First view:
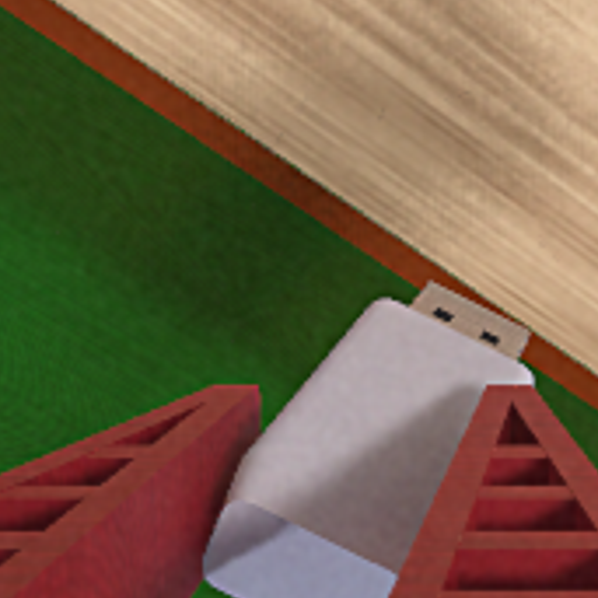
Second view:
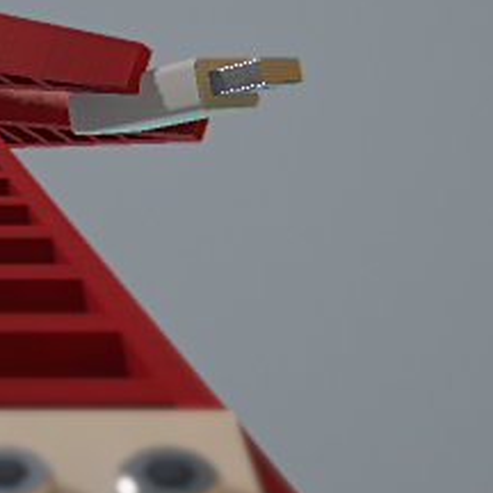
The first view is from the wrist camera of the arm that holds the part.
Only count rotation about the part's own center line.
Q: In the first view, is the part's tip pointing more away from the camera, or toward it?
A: Away
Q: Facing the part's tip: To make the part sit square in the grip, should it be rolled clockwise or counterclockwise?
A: Clockwise
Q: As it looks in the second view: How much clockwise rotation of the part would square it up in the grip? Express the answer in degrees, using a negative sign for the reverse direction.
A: 25
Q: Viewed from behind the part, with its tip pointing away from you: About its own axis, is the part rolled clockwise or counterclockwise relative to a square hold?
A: Clockwise
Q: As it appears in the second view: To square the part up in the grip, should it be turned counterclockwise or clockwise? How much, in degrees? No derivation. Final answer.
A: Clockwise, 25 degrees
